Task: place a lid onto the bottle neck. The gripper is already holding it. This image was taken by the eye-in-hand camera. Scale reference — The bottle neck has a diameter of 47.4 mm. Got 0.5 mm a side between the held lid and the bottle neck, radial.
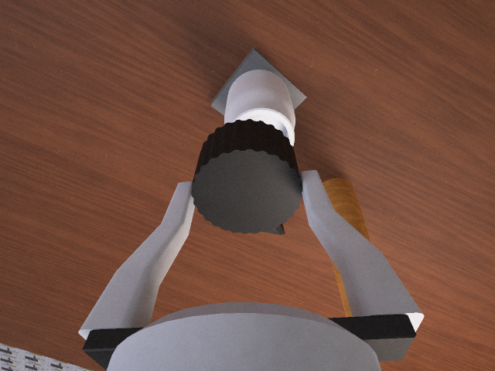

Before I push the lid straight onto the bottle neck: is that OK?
Not yet. Move the lid 8.5 mm right and 11.3 mm farther from the camera. Then push it straight on.
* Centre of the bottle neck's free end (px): (260, 140)
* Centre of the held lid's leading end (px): (247, 163)
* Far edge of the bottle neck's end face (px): (260, 167)
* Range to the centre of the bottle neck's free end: 19.8 cm
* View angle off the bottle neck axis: 30 degrees
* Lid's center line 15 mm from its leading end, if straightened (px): (247, 179)
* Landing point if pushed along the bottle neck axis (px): (247, 126)
